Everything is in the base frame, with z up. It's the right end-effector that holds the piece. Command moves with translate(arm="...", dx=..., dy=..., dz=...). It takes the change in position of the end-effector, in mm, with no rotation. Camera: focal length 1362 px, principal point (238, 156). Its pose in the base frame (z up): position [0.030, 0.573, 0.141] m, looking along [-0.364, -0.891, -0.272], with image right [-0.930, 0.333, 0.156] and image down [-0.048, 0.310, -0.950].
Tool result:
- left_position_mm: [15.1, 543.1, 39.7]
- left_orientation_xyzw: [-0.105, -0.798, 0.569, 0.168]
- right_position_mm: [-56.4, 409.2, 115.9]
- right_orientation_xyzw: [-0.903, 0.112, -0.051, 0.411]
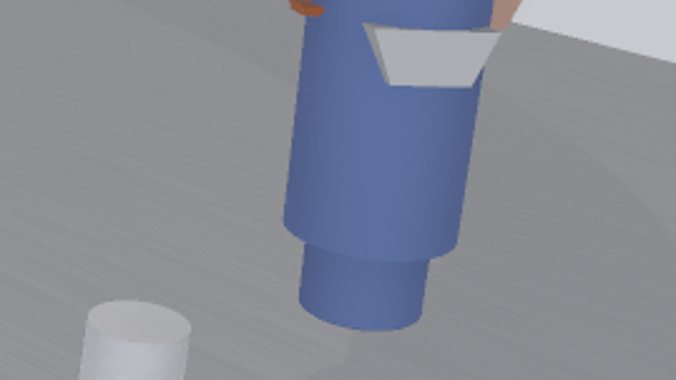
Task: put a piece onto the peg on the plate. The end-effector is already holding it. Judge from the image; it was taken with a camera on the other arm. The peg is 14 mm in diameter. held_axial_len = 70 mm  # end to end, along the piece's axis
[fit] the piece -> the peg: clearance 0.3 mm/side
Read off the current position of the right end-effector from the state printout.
[-56.4, 409.2, 115.9]
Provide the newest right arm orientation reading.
[-0.903, 0.112, -0.051, 0.411]
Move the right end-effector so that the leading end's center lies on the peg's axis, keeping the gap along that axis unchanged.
translate(arm="right", dx=34.7, dy=4.2, dz=0.0)
